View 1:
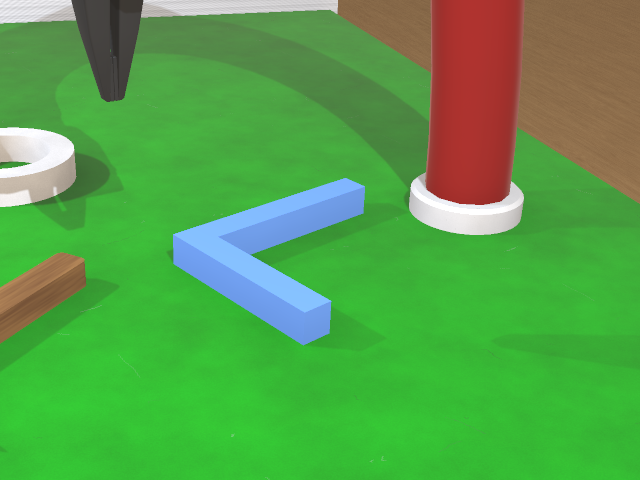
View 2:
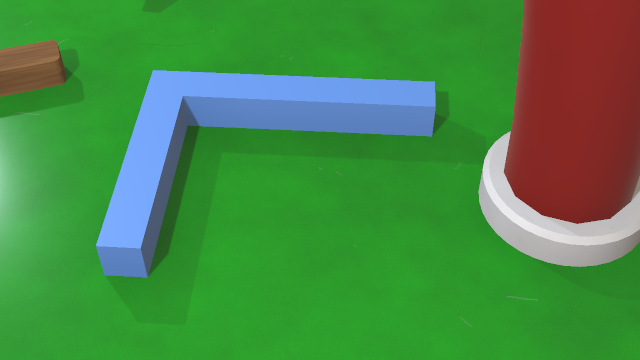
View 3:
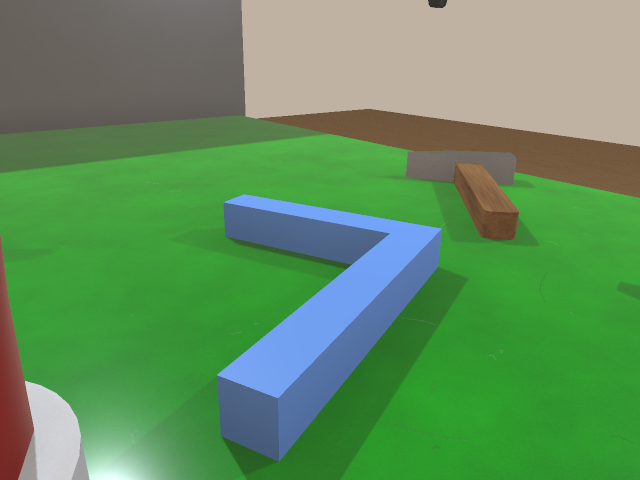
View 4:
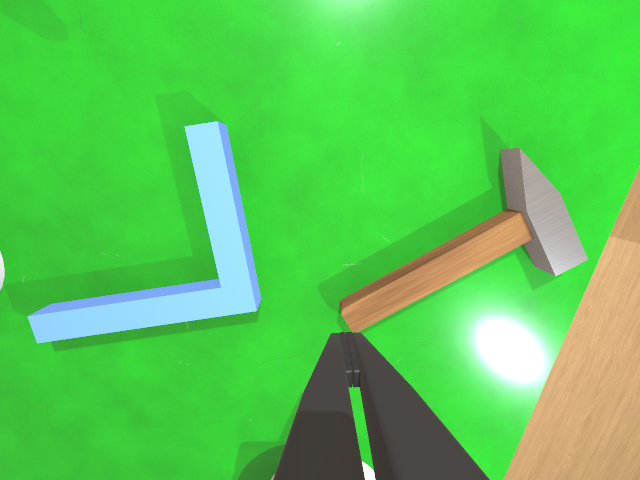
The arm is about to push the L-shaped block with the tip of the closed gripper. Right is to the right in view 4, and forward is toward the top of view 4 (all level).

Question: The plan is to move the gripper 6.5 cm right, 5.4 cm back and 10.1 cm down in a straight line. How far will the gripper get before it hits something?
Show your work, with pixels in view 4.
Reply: Path of the gripper's tip: (345, 338) to (424, 337)
Height above the table: 13.9 cm to 3.8 cm
Nothing is in the way.
Answer: All the way
